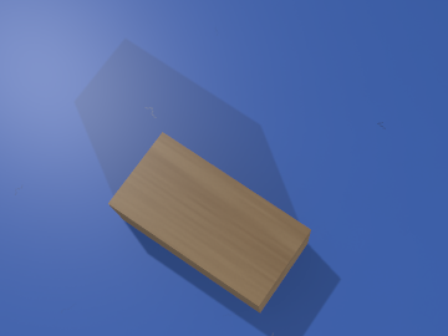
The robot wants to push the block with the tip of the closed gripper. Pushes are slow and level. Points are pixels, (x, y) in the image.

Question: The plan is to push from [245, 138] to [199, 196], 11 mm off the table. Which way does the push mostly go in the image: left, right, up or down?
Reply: down

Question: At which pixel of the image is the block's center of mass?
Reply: [212, 224]

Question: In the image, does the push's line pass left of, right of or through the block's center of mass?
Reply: Left of it

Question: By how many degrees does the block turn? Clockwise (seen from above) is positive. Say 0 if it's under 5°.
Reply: -23
